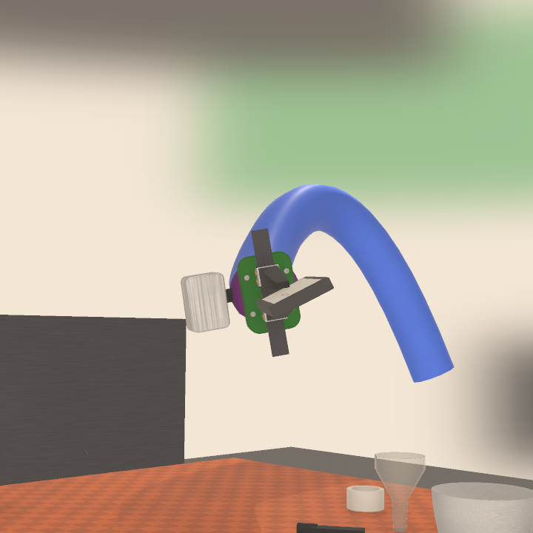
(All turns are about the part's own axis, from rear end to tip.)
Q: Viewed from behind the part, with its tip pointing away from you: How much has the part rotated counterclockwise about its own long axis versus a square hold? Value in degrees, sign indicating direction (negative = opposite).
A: -17
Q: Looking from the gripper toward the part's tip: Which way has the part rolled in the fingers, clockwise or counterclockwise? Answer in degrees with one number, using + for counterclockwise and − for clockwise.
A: -17
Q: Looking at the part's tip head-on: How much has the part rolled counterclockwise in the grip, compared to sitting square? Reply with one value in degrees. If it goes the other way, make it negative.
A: 17
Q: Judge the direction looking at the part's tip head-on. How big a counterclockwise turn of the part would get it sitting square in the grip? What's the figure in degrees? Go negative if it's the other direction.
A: -17
